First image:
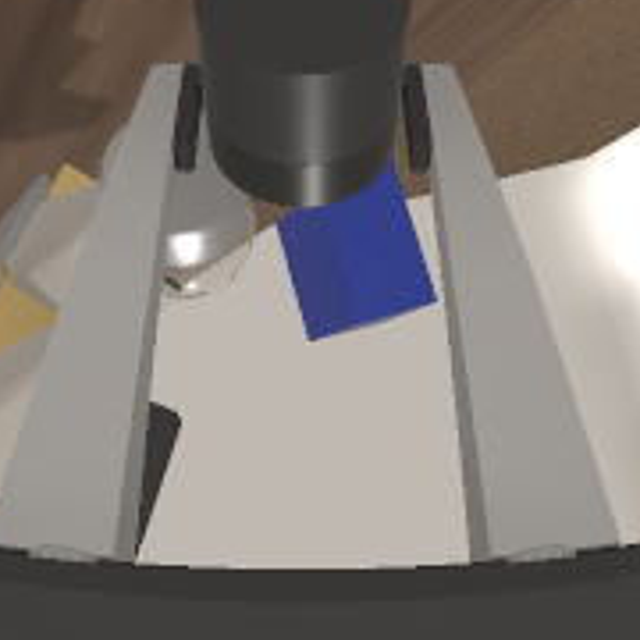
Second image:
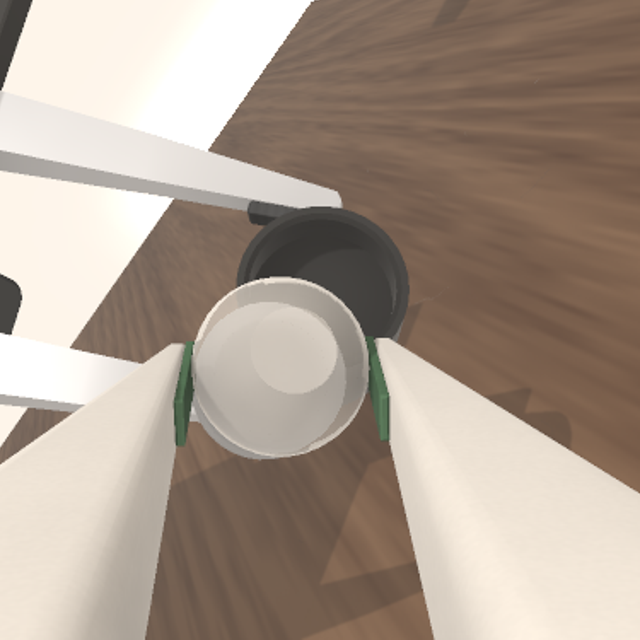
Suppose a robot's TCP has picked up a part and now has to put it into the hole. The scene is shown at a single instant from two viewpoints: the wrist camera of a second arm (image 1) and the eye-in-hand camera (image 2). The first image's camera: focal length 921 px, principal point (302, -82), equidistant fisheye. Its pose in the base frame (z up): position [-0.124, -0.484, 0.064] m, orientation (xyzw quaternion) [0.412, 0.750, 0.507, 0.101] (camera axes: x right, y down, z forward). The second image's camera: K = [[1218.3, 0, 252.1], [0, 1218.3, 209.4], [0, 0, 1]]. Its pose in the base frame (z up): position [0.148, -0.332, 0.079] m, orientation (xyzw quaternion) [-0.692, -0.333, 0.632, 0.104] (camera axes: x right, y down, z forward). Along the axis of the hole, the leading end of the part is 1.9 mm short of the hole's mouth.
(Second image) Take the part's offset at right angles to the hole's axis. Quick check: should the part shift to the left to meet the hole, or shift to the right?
It should shift to the right.
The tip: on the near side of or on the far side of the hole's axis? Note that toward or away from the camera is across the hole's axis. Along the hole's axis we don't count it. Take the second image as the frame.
near side
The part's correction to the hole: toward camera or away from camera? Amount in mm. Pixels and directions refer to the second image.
Away from camera, 17.0 mm.
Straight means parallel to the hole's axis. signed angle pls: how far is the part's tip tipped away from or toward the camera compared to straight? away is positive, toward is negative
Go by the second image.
+6°
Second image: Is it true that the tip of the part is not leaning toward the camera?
Yes
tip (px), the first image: (174, 167)
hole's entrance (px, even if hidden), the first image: (302, 131)
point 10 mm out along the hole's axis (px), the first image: (302, 172)
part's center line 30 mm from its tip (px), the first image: (183, 249)
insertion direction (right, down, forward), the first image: [0.00, -0.80, -0.60]
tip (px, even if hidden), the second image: (261, 387)
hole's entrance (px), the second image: (322, 286)
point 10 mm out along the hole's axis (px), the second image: (324, 265)
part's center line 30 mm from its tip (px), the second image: (289, 355)
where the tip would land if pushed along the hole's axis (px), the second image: (262, 390)
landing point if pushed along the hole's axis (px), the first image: (172, 159)
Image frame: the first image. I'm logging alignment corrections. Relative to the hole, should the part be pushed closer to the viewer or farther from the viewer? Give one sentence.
It should be pushed farther from the viewer.
